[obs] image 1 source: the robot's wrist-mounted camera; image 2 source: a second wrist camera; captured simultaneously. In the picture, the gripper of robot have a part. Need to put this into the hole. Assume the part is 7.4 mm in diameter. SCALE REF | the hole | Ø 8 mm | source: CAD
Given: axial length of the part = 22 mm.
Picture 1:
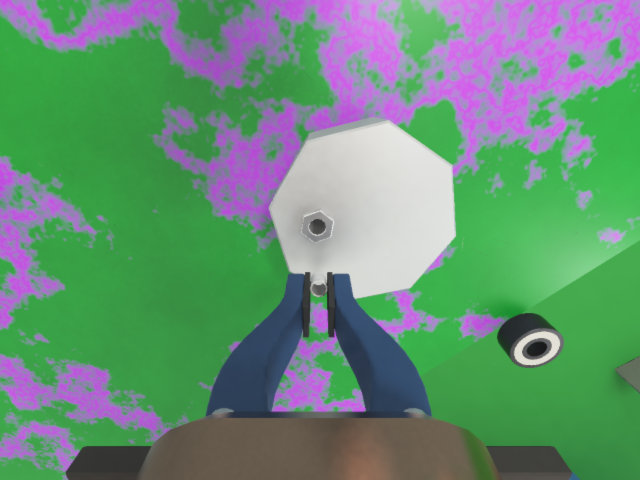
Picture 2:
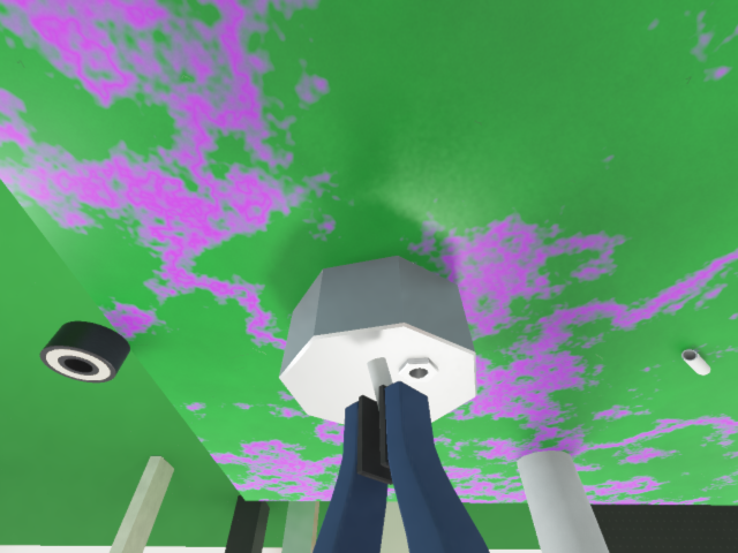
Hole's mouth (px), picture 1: [317, 227]
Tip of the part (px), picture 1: [318, 279]
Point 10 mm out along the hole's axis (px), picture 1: [317, 235]
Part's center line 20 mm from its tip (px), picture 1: [318, 287]
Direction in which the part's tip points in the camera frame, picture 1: [-0.01, -0.05, 1.00]
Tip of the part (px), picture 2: [376, 361]
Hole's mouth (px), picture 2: [418, 373]
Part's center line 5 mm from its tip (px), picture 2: [379, 374]
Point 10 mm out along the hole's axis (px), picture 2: [421, 395]
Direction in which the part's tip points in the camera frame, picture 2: [-0.25, -0.83, 0.50]
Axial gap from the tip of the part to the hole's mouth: 6 mm
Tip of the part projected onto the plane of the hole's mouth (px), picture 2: [376, 348]
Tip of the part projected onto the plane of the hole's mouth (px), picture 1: [318, 273]
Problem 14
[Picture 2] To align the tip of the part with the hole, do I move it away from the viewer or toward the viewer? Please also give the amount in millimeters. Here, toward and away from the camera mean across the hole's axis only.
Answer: Away, 19 mm
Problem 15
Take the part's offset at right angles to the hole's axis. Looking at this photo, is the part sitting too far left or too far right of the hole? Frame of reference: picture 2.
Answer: It's sitting too far left.
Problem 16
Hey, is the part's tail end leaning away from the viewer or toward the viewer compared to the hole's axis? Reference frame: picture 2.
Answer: Away
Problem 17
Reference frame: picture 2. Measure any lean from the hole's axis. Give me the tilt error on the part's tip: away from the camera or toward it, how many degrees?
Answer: Toward the camera, 17°
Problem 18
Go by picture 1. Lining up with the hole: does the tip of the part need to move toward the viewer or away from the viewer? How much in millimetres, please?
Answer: Toward, 25 mm
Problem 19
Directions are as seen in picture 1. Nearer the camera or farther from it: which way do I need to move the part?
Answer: Nearer the camera.
